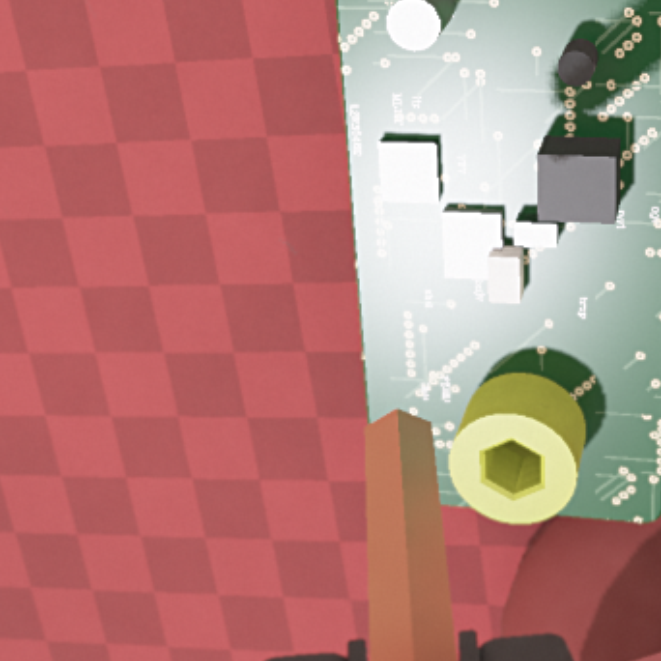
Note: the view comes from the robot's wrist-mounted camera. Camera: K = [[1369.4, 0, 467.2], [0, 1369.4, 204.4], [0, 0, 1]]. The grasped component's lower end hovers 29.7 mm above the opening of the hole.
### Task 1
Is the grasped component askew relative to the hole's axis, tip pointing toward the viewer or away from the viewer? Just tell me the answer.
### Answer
away
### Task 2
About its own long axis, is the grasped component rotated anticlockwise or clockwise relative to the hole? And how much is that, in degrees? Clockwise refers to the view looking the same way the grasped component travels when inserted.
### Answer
0 degrees
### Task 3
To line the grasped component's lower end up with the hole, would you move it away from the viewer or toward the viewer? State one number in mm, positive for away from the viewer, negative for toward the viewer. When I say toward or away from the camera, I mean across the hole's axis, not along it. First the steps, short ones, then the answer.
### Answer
Tip at (399, 438), hole at (512, 469)
Gap along the axis ≈ 29.7 mm
Pushed straight in, it lands at (468, 279)
Its miss has a component of 164.2 px toward the viewer
Scale that way ≈ 8.08 px/mm
Offset = 164.2 / 8.08 = 20.3 mm
Answer: 20.3
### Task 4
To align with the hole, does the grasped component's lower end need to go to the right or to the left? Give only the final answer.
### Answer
right
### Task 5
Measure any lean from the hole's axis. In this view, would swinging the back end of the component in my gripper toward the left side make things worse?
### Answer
No
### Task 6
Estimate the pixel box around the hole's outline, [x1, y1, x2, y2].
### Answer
[483, 443, 540, 495]
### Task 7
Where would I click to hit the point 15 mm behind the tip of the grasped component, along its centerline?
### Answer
(406, 551)
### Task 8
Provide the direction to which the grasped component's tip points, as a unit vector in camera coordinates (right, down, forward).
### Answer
[-0.08, -0.39, 0.92]
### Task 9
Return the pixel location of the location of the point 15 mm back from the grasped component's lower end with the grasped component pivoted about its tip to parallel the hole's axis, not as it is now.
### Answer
(350, 551)
